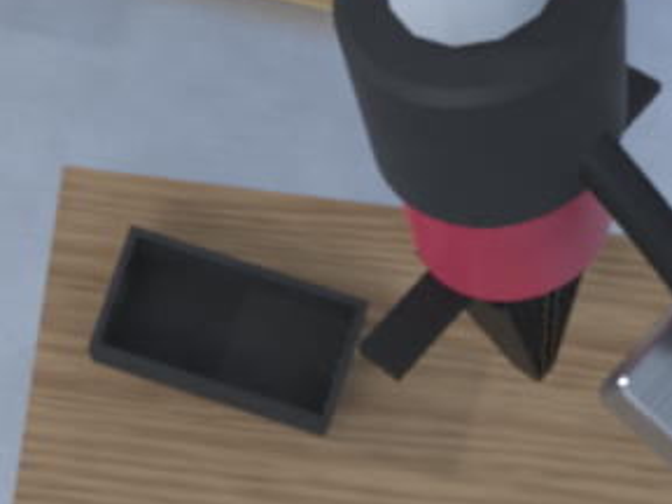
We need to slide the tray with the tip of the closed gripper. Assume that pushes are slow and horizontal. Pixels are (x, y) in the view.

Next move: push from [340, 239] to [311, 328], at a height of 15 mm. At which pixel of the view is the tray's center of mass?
[228, 334]

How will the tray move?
It slides, and turns clockwise by about 20° (seen from above).
